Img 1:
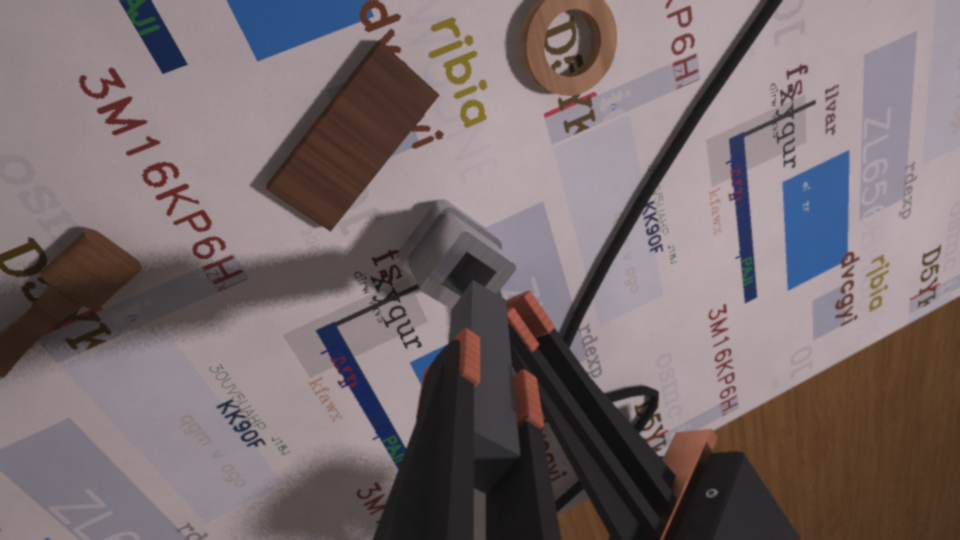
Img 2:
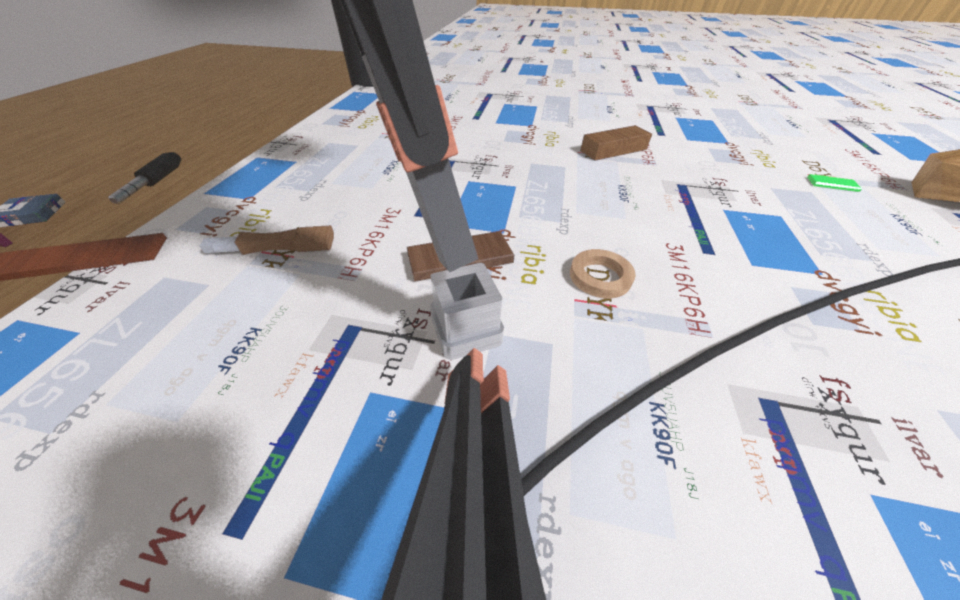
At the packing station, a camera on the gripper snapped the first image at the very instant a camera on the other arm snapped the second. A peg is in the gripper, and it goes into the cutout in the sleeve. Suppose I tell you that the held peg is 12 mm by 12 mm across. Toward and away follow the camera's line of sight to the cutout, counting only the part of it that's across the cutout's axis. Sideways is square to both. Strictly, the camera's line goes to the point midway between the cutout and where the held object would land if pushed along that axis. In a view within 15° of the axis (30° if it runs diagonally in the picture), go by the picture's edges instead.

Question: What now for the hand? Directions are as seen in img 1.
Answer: Swing the peg's back end 15 deg right and 10 deg farther from the camera, pivoting on its tip. Turn it 7 deg clockwise, as seen from its back end. Shift the peg 2 mm right and 1 mm closer to the camera. Then push it straight in.
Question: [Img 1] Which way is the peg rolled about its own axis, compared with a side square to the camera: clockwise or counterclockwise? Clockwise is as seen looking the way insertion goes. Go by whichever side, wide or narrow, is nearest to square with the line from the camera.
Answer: clockwise
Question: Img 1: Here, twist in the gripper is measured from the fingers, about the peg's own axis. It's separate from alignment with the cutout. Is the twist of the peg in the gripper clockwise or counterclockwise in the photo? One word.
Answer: counterclockwise
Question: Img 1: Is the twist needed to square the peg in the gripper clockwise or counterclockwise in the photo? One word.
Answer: clockwise
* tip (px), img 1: (478, 304)
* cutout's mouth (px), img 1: (469, 278)
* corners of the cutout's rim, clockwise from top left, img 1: (466, 251), (497, 271), (472, 303), (441, 284)
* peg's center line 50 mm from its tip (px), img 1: (477, 408)
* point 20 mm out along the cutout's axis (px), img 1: (489, 305)
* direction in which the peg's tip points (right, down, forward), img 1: [0.00, -0.40, 0.92]
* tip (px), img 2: (458, 259)
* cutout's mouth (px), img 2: (465, 286)
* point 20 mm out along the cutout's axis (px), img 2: (464, 248)
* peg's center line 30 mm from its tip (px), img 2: (432, 182)
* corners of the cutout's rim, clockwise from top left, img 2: (445, 279), (475, 272), (486, 293), (454, 301)
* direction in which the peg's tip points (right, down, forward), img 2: [0.25, 0.77, 0.59]
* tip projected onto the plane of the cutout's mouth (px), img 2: (459, 287)
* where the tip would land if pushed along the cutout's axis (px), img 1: (464, 283)
